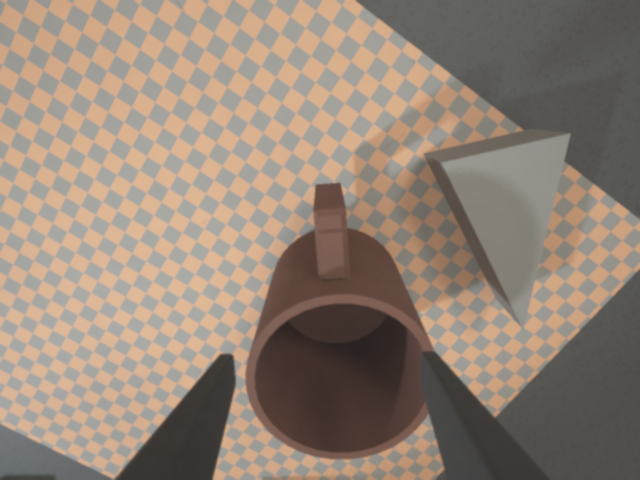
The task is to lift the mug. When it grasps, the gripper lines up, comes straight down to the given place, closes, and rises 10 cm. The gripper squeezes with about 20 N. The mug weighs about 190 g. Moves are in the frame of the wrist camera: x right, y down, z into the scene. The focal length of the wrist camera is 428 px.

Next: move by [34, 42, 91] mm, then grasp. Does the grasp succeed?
No.

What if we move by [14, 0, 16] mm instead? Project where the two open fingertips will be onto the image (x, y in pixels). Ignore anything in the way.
[286, 354] and [451, 352]

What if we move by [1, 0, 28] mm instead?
[254, 344] and [405, 343]

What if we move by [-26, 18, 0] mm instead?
[143, 430] and [328, 428]
